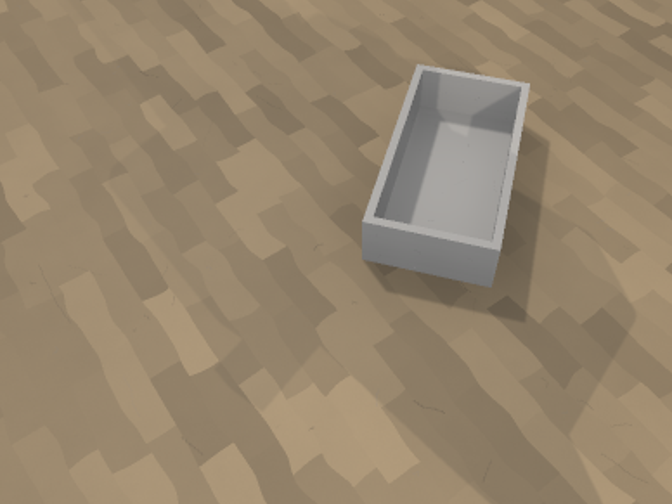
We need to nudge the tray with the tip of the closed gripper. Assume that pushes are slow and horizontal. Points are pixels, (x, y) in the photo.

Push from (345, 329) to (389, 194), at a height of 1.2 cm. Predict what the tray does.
It slides, and turns clockwise by about 15° (seen from above).
